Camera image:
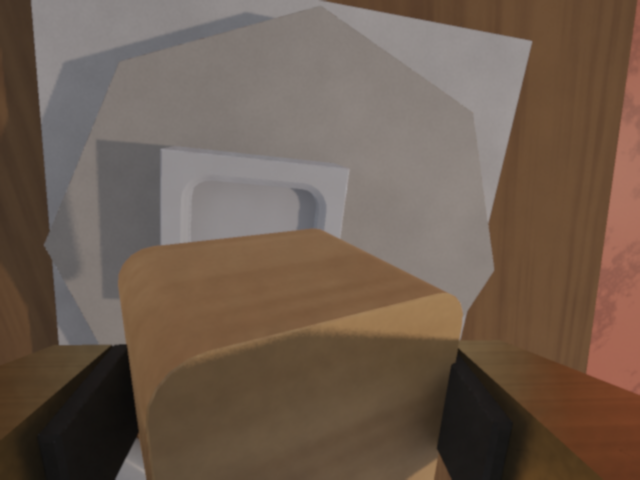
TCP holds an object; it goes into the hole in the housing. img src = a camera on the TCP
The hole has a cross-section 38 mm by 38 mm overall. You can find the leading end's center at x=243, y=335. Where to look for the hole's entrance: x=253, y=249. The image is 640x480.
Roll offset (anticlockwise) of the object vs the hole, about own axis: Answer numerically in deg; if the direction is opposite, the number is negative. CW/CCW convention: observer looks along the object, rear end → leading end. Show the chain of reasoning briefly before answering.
Across its leading end, its midline runs from x=128, y=363 to x=331, y=314
Matched to the hole, that would run from x=127, y=354 to x=330, y=321
So it's rolled about 5° anticlockwise
Answer: 5
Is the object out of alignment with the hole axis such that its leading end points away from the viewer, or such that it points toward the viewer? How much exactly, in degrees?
2° toward
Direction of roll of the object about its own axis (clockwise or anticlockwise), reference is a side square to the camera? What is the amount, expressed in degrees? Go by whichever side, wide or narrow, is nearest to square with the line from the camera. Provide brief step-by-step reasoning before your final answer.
Across its leading end, its midline runs from x=128, y=363 to x=331, y=314
Square to the camera, that would run from x=149, y=404 to x=323, y=275
So it's rolled about 28° clockwise
Answer: 28° clockwise
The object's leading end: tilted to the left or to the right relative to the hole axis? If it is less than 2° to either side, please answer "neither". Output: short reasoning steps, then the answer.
Leading end at x=243, y=335
20 mm back along its center line: x=294, y=407
If it were straight, that would be at x=241, y=414
The difference has a component of 53.5 px to the right
At about 7.81 px/mm, that's 53.5 / 7.81 = 6.9 mm
Its rear end leans asin(6.9 / 20) = 20° that way, so its leading end points to the left
Answer: Left
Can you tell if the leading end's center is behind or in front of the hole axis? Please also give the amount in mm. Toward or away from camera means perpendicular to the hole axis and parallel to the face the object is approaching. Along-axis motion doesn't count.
0.5 mm behind
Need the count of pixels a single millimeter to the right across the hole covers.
3.4
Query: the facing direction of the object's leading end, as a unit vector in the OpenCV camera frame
[-0.50, -0.30, 0.82]
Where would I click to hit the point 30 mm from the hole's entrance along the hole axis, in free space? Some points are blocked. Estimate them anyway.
x=255, y=286
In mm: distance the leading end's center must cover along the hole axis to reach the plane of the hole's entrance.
51.1 mm
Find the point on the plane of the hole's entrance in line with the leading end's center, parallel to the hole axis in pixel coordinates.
x=244, y=250
